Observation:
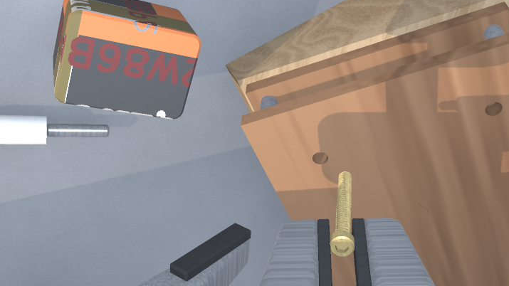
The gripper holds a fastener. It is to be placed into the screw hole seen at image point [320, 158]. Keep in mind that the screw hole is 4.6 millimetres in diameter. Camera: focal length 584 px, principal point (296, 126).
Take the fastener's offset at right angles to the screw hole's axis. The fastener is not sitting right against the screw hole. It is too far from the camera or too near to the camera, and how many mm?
Too near to the camera, by 22 mm.

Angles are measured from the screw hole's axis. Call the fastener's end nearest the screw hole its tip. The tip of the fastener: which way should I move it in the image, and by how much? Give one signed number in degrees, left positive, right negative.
4°

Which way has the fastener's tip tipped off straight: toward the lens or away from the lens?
Away from the lens, by 11°.

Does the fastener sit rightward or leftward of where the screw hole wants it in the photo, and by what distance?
Rightward, 6 mm
